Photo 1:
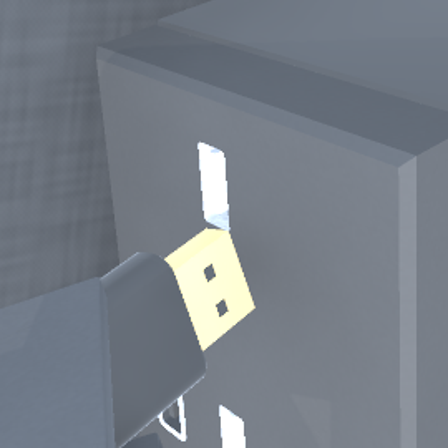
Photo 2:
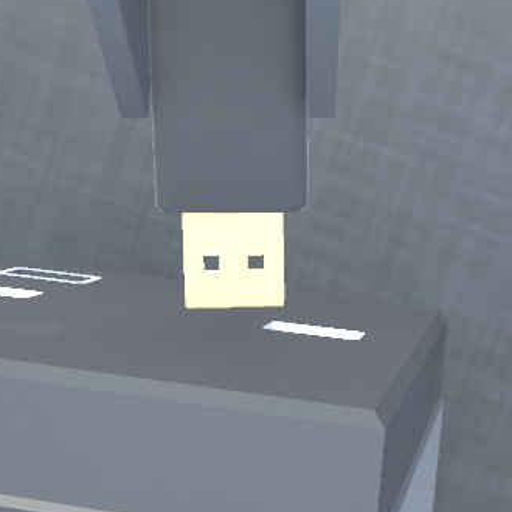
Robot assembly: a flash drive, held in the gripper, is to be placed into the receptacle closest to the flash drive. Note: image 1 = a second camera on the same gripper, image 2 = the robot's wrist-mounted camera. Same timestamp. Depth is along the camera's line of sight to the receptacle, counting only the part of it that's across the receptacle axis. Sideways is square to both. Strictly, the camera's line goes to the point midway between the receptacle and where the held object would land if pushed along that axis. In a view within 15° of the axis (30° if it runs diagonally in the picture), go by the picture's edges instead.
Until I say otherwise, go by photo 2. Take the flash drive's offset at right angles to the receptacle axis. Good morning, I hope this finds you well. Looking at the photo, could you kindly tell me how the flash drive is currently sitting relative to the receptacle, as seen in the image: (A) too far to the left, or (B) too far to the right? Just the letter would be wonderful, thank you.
A
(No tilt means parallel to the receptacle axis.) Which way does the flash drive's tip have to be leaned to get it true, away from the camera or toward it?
Toward
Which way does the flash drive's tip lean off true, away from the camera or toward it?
Away
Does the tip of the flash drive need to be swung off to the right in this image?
No.
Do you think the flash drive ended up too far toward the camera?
Yes
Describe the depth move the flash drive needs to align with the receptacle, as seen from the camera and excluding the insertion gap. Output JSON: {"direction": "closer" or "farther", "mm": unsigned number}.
{"direction": "farther", "mm": 3.9}
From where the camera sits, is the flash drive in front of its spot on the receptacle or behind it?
in front
